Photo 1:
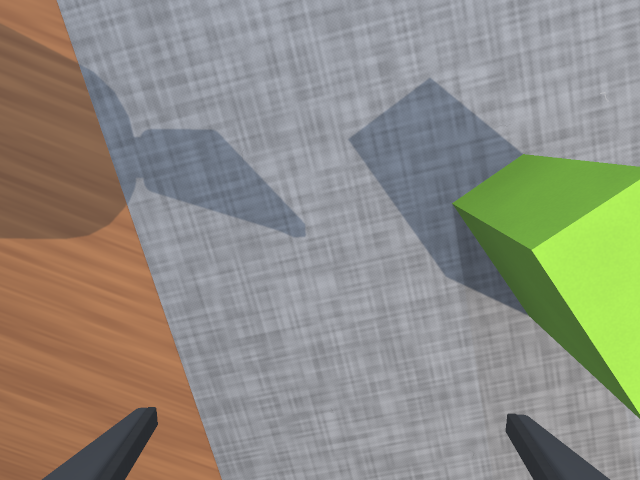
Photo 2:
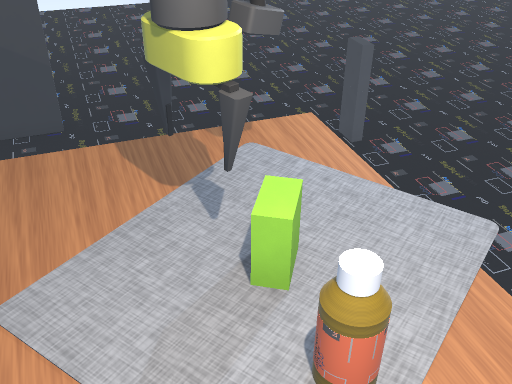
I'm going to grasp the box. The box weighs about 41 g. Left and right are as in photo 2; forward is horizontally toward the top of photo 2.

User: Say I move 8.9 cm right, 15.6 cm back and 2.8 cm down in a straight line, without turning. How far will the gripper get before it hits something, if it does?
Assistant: About 14.0 cm
